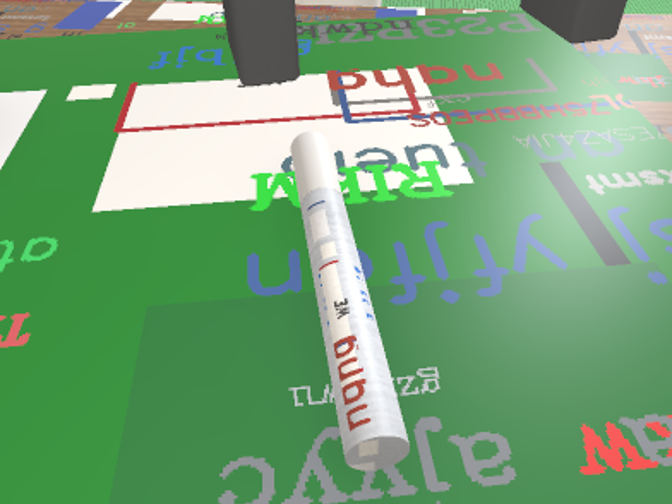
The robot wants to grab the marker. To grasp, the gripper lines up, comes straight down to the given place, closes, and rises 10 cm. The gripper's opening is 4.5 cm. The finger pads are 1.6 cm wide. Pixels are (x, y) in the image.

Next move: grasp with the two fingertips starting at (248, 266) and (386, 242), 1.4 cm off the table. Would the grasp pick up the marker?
No.
